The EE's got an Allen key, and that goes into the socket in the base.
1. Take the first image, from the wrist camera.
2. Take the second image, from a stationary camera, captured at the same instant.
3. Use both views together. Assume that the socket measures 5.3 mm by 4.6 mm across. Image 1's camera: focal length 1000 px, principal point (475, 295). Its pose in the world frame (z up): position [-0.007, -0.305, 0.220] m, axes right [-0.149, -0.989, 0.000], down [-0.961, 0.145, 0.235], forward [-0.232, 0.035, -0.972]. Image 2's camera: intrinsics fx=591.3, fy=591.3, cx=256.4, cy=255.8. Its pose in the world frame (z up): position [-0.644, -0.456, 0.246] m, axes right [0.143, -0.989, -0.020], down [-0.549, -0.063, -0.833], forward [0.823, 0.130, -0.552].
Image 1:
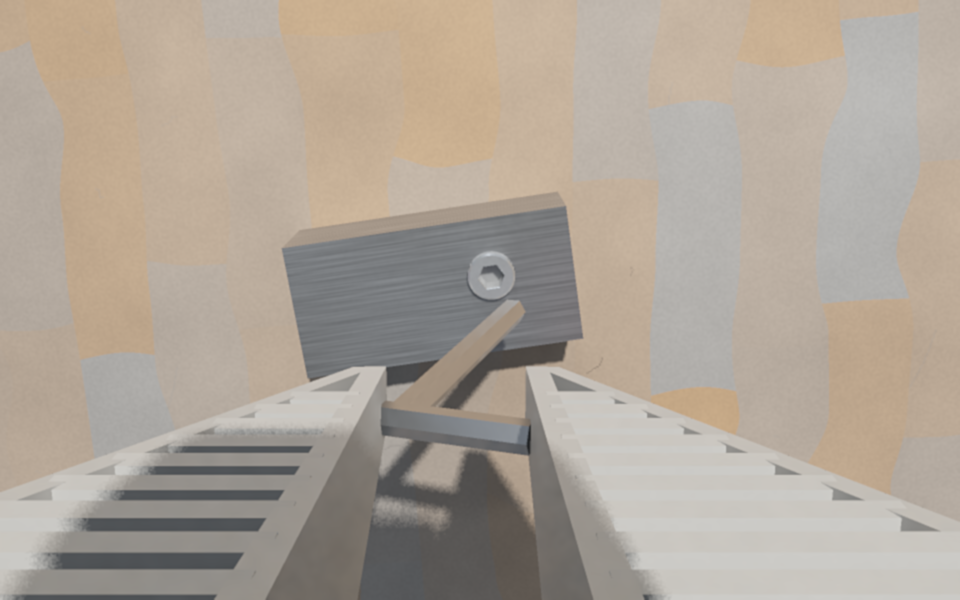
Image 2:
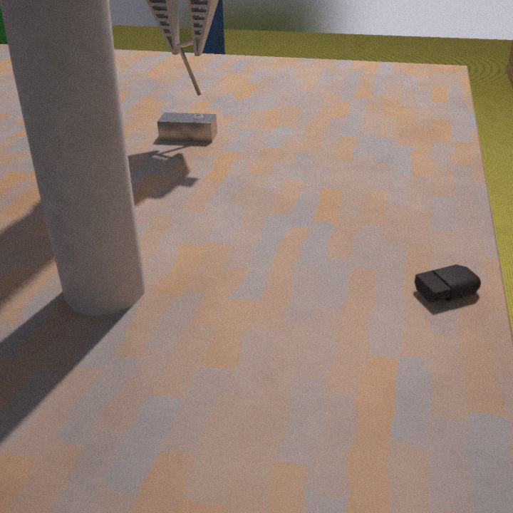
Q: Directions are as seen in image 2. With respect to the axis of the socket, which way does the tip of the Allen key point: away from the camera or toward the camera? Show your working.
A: If it were straight, the Allen key would be seen about 72° from end-on
It's seen about 78° from end-on
Its tail end leans 78 - 72 = 6° away from the camera, so its tip points toward the camera
Answer: Toward
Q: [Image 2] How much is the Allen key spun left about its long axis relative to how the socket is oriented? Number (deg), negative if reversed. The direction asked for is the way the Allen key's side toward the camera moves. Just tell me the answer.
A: +9
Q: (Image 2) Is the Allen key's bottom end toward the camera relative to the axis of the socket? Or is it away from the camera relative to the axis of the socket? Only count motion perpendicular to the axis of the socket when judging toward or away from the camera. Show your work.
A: Image 2: tip at (199, 95), socket at (198, 115)
Image 1: tip at (513, 310), socket at (491, 276)
Let g be the gap along the axis, d the offset away from image 2's camera, and s the offset to the right in image 2
s ≈ 2.9 mm
In image 2 it looks 20.3 mm out along the axis: 0.94 g + 0.34 d = 20.3
In image 1 it looks 6.3 mm out along the axis: 0.22 g - 0.92 d - 0.31 s = 6.3
Solving: g = 22.5 mm, d = -2.4 mm
Answer: Toward
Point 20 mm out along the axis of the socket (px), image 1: (493, 300)
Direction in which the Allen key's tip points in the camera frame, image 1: [0.33, -0.26, 0.91]
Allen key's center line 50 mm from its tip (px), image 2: (180, 48)
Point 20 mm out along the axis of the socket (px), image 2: (196, 96)
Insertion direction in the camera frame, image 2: [0.02, 0.83, 0.55]
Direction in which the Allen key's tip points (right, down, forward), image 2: [0.34, 0.81, 0.47]
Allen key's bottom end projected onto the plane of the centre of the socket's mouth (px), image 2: (201, 115)
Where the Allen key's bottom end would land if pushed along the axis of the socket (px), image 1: (509, 282)
